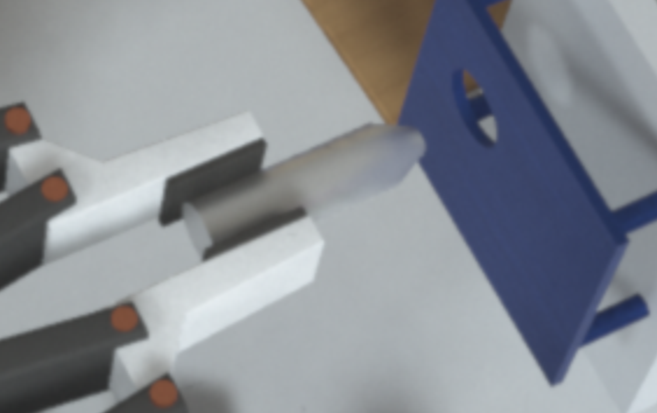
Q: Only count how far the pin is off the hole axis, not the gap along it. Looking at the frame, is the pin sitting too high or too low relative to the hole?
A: Too low
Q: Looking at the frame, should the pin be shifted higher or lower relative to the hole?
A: Higher
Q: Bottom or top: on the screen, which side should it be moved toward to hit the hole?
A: top
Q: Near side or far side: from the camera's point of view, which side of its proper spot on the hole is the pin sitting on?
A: Far side
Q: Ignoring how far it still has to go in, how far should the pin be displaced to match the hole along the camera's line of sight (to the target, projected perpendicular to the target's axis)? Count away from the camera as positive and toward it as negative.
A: -3.0 mm
